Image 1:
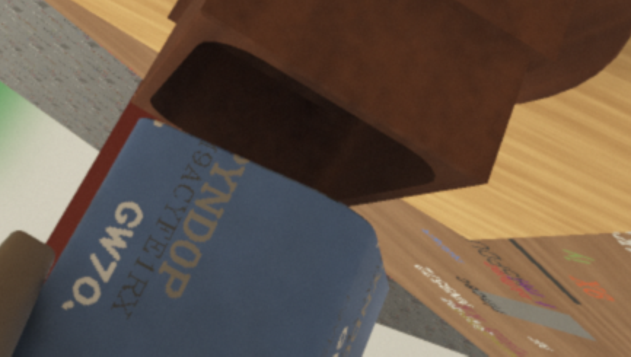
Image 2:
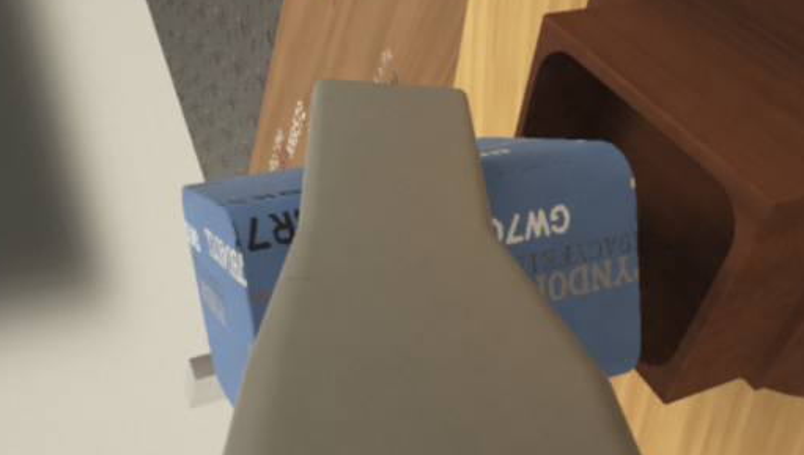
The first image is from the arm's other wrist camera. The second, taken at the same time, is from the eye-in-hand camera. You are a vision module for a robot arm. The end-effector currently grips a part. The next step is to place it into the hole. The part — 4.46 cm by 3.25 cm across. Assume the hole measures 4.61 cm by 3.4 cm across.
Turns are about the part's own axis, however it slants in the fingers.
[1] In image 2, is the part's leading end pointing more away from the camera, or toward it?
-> Away
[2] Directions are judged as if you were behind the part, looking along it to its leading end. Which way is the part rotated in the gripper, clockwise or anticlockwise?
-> Anticlockwise
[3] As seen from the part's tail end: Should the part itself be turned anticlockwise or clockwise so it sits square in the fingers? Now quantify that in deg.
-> Clockwise, 31.5°
